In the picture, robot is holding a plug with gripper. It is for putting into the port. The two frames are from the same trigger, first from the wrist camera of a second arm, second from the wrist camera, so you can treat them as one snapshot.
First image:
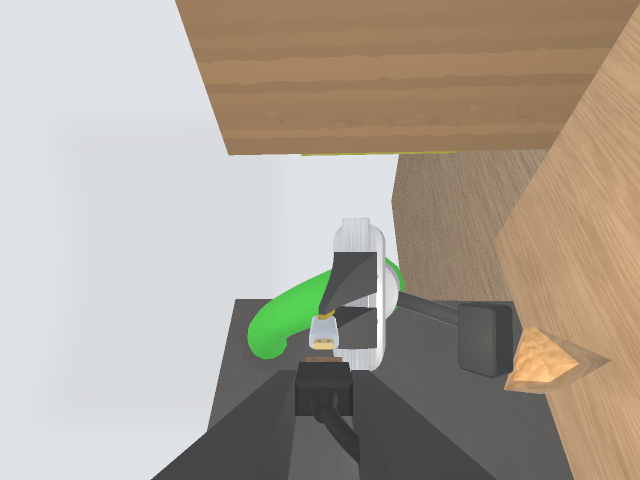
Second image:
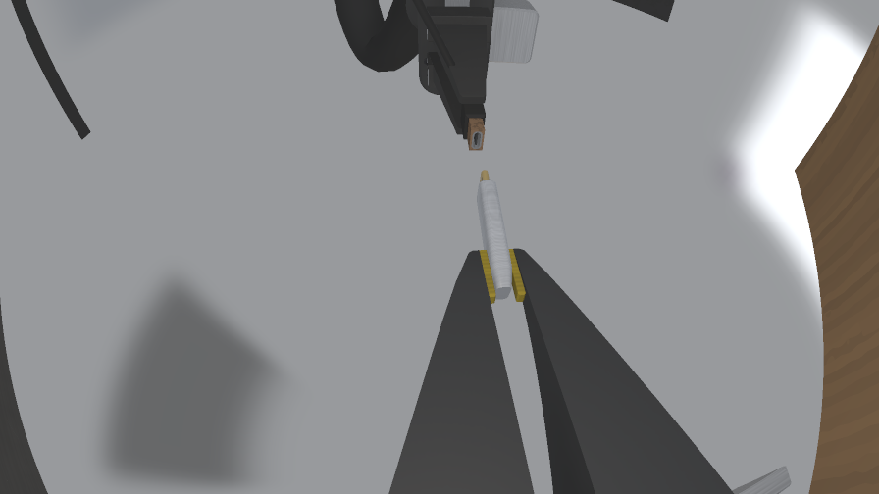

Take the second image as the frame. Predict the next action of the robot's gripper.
It's lined up and straight, so slide it straight in.
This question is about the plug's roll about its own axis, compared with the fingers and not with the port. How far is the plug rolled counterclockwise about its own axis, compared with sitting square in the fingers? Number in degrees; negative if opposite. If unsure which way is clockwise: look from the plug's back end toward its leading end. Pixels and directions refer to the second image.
0
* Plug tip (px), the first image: [323, 346]
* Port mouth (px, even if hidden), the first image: [323, 366]
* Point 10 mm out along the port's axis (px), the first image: [323, 355]
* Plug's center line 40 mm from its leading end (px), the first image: [323, 323]
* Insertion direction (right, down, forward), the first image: [0.00, 0.00, -1.00]
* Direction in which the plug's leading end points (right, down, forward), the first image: [0.00, 0.00, -1.00]
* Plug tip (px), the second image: [483, 176]
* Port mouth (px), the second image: [476, 140]
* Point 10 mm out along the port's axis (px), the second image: [479, 156]
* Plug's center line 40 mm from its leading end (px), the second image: [498, 269]
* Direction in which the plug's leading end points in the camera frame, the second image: [-0.05, -0.85, 0.53]
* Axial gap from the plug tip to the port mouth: 21.1 mm
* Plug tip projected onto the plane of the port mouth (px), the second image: [476, 140]
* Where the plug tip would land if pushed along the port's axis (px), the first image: [323, 366]
